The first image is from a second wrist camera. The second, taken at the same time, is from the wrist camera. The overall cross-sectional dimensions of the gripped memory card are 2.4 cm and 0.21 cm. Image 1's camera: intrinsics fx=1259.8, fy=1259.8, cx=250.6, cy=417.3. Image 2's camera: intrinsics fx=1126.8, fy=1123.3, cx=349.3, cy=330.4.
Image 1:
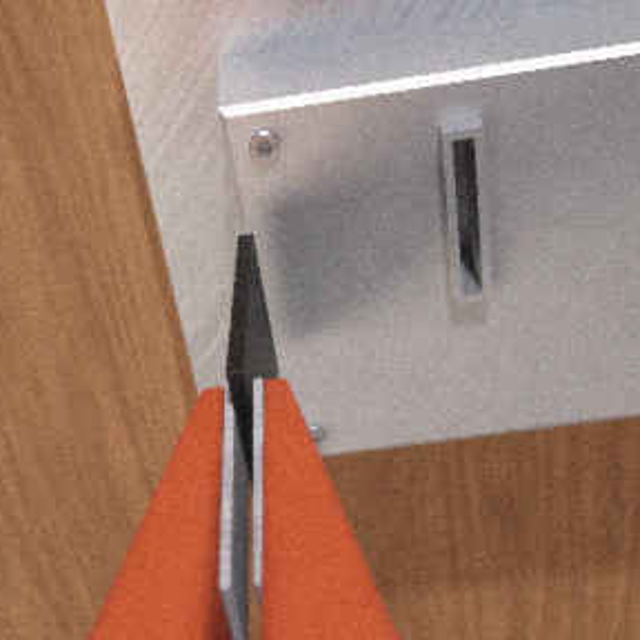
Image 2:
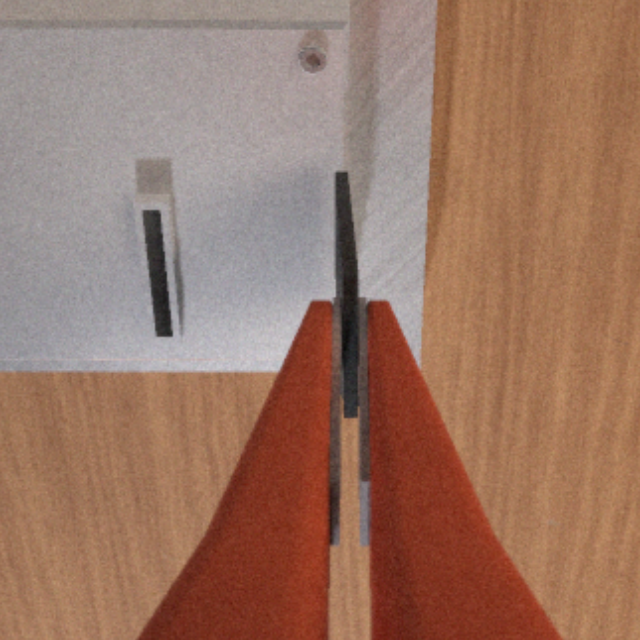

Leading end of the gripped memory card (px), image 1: [259, 305]
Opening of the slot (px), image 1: [468, 220]
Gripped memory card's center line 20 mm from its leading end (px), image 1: [254, 390]
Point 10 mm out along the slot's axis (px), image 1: [479, 257]
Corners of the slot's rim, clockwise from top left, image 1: [452, 140], [474, 137], [483, 293], [462, 296]
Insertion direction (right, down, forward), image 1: [-0.01, -0.62, 0.78]
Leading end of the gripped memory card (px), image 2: [341, 238]
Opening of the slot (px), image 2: [158, 275]
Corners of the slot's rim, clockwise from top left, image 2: [141, 209], [160, 209], [173, 337], [156, 337]
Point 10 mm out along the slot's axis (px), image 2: [149, 307]
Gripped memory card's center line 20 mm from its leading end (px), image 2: [347, 304]
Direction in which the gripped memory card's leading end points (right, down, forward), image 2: [-0.05, -0.56, 0.83]
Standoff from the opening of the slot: 2 mm
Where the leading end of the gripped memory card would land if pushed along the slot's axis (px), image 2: [341, 233]
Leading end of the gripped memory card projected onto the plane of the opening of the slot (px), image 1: [259, 299]

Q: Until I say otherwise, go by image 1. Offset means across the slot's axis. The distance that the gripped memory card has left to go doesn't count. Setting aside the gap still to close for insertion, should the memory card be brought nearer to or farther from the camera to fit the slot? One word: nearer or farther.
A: nearer

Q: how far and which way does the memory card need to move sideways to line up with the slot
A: 31 mm right

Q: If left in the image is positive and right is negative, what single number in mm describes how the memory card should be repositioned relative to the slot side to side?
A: -31 mm

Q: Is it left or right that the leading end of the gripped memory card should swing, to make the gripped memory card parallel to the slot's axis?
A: Left

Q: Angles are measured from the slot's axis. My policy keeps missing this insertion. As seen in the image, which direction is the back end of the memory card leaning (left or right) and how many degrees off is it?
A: Left, 3 degrees

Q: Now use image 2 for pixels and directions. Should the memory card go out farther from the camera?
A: Yes

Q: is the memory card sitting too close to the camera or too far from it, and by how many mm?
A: too close to the camera, 13 mm
